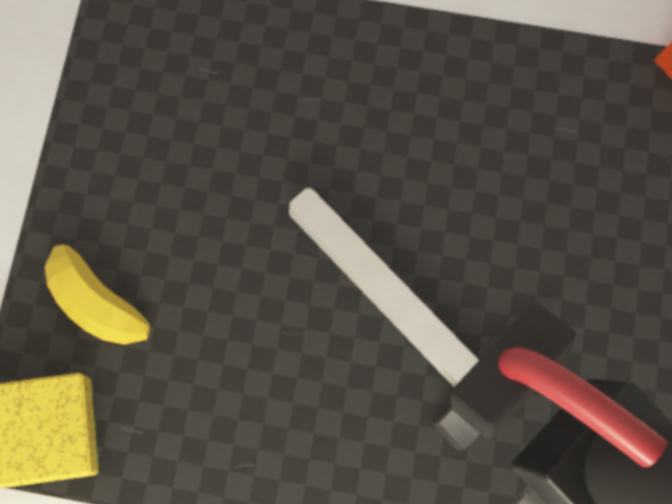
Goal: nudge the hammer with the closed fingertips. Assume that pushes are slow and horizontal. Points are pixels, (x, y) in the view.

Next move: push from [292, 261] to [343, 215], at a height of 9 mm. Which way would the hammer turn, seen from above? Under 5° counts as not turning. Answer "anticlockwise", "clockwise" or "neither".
clockwise
